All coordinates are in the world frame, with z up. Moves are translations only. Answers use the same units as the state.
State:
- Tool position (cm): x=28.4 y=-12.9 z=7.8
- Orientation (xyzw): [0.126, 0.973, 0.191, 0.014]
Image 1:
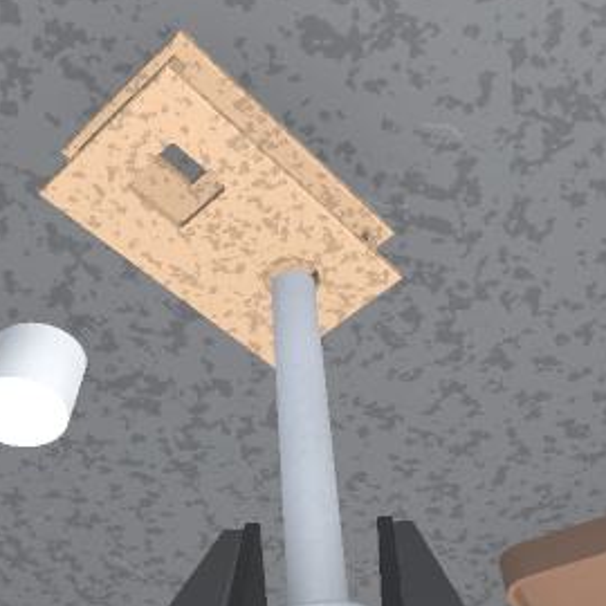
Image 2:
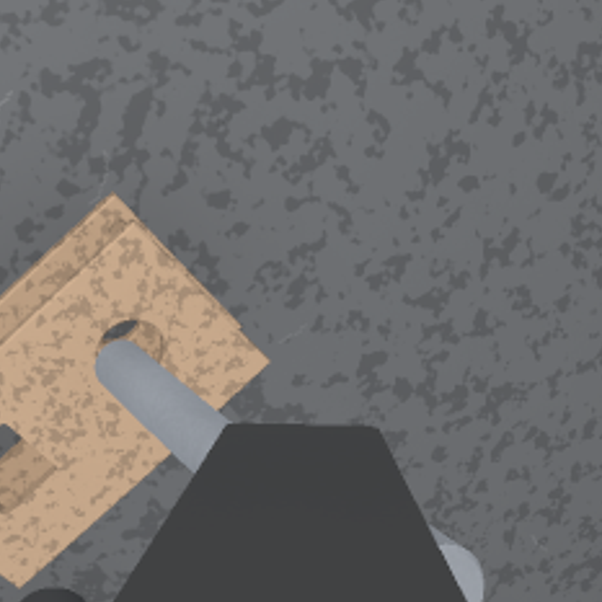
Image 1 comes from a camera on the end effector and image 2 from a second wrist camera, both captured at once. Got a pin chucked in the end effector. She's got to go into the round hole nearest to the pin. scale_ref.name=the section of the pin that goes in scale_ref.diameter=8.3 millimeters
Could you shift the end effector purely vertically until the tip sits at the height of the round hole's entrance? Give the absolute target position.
x=28.4 y=-12.9 z=7.4

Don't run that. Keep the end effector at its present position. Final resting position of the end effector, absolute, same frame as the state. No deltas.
x=28.4 y=-12.9 z=7.8

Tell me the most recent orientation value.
[0.126, 0.973, 0.191, 0.014]
